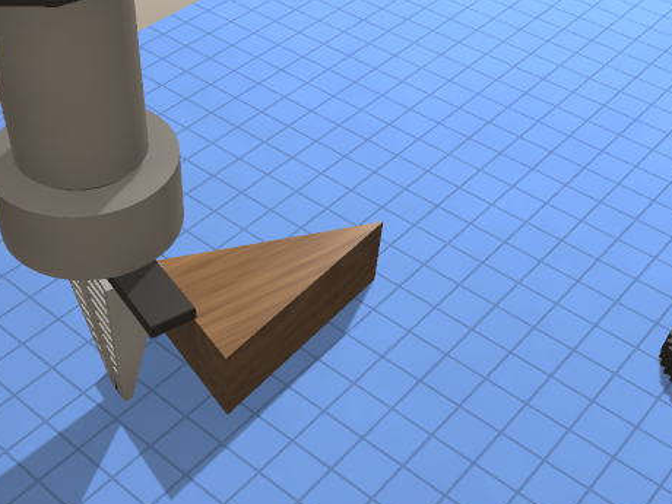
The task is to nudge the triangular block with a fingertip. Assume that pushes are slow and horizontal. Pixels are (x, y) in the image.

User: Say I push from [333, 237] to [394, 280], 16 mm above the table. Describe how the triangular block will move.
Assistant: It slides, and turns clockwise by about 20° (seen from above).
